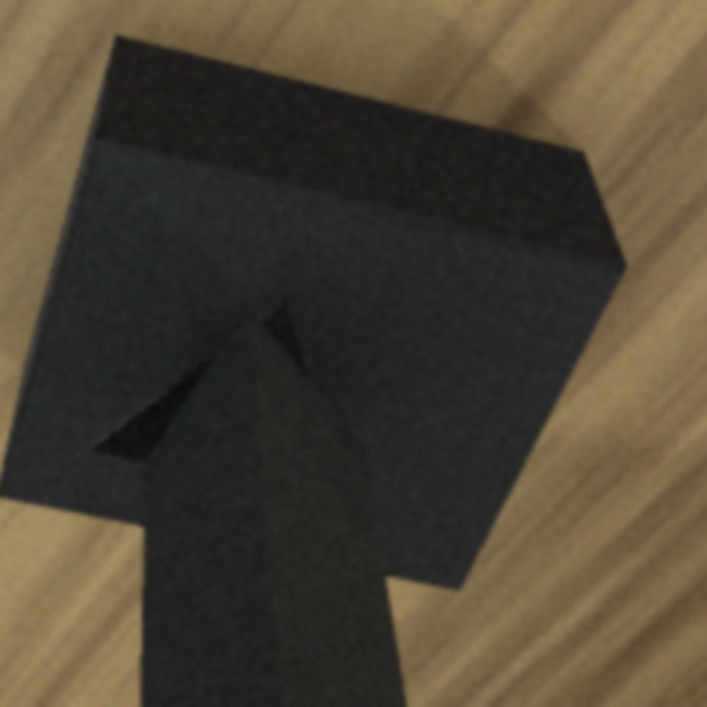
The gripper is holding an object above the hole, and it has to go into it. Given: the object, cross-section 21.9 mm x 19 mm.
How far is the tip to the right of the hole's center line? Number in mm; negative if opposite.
2

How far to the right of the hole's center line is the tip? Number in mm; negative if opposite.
2

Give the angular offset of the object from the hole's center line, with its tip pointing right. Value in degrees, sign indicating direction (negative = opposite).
-3.3

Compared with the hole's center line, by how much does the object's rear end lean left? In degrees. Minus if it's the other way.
-3.3

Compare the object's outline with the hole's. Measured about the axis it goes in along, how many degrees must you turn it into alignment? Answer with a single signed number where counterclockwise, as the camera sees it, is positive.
-17.9 degrees

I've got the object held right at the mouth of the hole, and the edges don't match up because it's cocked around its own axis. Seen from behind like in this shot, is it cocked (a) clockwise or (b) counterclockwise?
b

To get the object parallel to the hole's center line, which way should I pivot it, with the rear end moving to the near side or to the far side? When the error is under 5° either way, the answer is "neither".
neither

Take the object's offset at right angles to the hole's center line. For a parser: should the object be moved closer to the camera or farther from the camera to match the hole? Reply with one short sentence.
It should be moved farther from the camera.

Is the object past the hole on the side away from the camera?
No

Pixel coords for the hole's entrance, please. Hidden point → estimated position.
(235, 430)

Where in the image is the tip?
(252, 400)

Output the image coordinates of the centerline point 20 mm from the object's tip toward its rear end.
(265, 571)

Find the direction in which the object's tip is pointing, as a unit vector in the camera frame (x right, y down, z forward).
[-0.06, -0.47, 0.88]

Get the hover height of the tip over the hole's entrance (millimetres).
2 mm

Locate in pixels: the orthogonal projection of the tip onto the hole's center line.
(235, 446)

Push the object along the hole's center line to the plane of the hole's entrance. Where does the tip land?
(252, 383)
